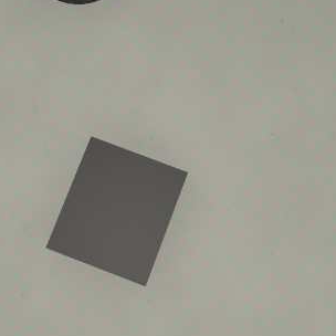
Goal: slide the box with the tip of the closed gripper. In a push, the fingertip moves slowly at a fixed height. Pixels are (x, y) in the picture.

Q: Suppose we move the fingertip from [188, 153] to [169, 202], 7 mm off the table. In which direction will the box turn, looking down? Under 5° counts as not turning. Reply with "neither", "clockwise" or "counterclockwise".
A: clockwise

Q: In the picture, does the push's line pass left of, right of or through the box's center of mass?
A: Right of it

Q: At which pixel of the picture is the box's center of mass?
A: [118, 211]

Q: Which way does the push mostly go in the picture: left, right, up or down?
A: down
